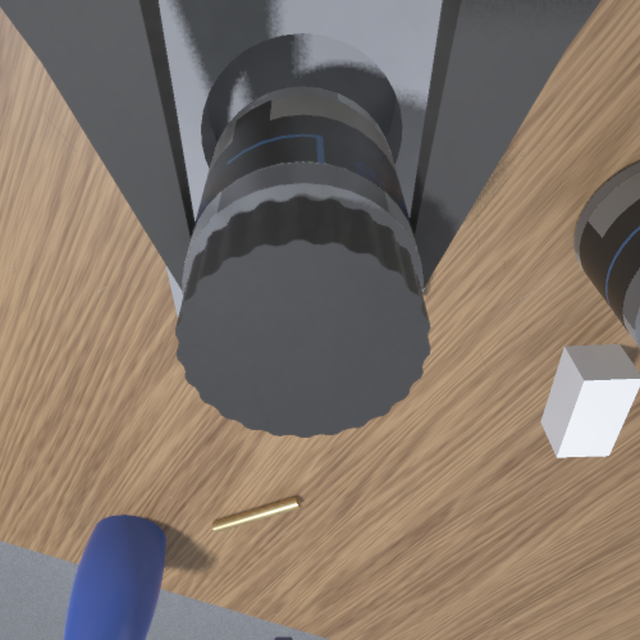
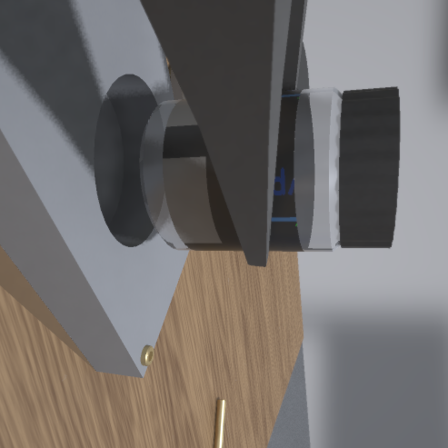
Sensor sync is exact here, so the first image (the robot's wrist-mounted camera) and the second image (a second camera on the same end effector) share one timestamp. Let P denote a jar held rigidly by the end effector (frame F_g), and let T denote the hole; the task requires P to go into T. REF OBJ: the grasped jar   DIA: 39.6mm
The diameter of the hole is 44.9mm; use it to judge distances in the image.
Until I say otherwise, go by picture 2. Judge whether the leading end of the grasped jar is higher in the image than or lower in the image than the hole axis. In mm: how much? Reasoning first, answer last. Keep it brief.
Leading end at (172, 178), hole at (137, 165)
Gap along the axis ≈ 9.3 mm
Pushed straight in, it lands at (140, 175)
Its miss has a component of 10.2 px toward the bottom of the picture
Scale that way ≈ 3.73 px/mm
Offset = 10.2 / 3.73 = 2.7 mm
Answer: Lower, 2.7 mm

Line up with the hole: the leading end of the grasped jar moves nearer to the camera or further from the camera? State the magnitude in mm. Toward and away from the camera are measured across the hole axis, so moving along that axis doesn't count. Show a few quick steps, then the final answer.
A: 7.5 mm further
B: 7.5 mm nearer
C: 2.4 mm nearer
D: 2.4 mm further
Picture 2: leading end at (172, 178), hole at (137, 165)
Picture 1: leading end at (301, 181), hole at (301, 142)
Let g be the gap along the axis, d the offset away from picture 2's camera, and s the offset downward in picture 2
s ≈ 2.7 mm
In picture 2 it looks 9.5 mm out along the axis: 0.91 g + 0.41 d - 0.01 s = 9.5
In picture 1 it looks 0.1 mm across the axis (right is positive): 0.77 d - 0.64 s = 0.1
Solving: g = 9.4 mm, d = 2.4 mm
Answer: C

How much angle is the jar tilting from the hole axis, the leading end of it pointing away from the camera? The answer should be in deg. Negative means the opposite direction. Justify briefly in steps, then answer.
If it were straight, the jar would be seen about 70° from end-on
It's seen about 65° from end-on
Its back end leans 70 - 65 = 5° nearer to the camera, so its leading end points further from the camera
Answer: 5

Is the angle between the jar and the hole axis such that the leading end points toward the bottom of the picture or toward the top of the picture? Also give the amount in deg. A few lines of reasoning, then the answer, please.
Leading end at (172, 178)
50 mm back along its center line: (357, 172)
If it were straight, that would be at (355, 194)
The difference has a component of 22.2 px toward the top of the picture
At about 4.03 px/mm, that's 22.2 / 4.03 = 5.5 mm
Its back end leans asin(5.5 / 50) = 6° that way, so its leading end points toward the bottom of the picture
Answer: Down, 6°
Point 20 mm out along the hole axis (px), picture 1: (301, 195)
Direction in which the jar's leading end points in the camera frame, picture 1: [0.01, -0.70, 0.71]
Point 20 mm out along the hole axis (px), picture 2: (208, 171)
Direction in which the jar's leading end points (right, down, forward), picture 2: [-0.97, -0.03, 0.23]
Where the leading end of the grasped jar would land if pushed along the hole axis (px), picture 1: (301, 157)
